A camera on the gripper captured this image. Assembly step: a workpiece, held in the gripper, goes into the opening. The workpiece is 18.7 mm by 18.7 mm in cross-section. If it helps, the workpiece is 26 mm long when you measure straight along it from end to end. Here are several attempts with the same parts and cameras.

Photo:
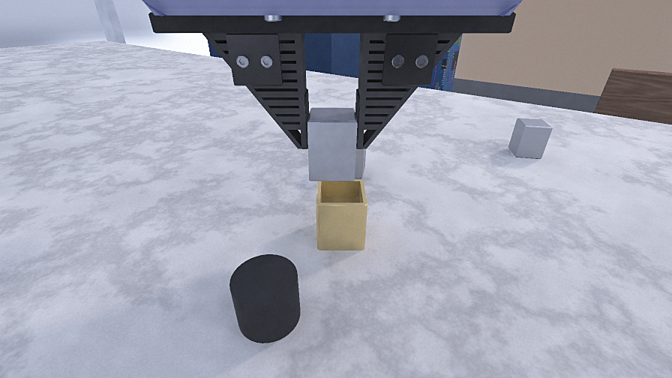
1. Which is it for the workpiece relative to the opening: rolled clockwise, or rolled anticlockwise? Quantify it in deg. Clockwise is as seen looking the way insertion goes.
0.0°
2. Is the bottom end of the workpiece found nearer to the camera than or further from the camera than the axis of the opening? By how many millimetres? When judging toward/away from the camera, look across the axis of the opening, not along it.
nearer, 6.4 mm
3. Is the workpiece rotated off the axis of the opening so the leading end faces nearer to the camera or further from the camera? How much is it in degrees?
nearer, 1.6°
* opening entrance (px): x=341, y=191

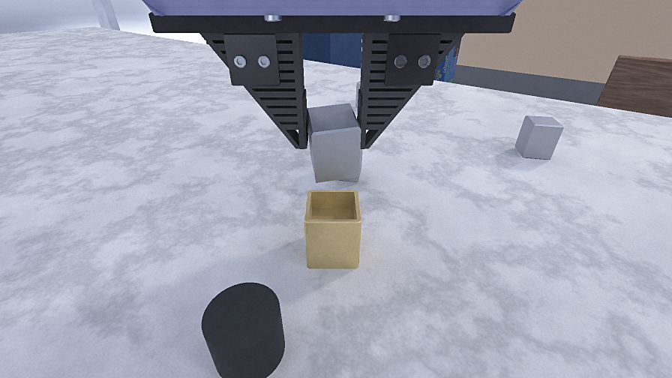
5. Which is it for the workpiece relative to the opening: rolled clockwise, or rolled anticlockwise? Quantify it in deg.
anticlockwise, 9.7°
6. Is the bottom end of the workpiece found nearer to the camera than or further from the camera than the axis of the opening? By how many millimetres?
further, 13.3 mm
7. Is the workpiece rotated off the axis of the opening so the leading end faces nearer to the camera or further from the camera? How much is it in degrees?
further, 12.6°
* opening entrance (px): x=332, y=204

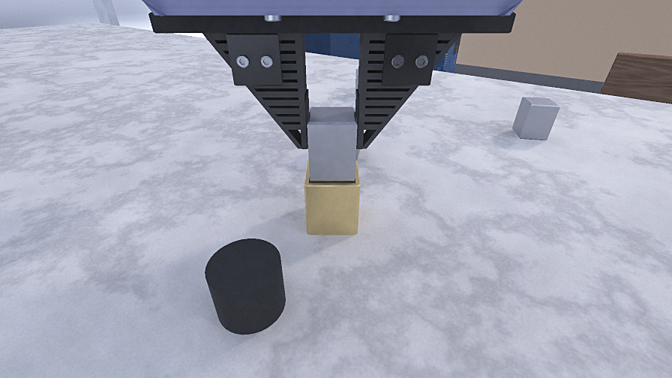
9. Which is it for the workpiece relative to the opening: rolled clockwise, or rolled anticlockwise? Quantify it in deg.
0.0°
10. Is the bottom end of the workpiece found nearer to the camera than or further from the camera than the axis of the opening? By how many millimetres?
0.0 mm
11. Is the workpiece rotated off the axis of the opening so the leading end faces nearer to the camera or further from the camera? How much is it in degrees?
0.0°
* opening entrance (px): x=332, y=171

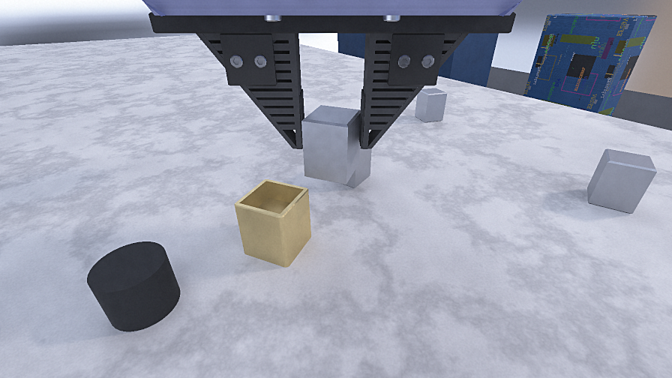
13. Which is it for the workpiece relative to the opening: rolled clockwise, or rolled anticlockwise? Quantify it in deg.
anticlockwise, 3.4°
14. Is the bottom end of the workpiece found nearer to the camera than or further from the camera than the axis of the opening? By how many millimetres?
further, 7.0 mm
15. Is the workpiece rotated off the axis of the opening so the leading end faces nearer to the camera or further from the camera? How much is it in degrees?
further, 2.0°
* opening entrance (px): x=272, y=196
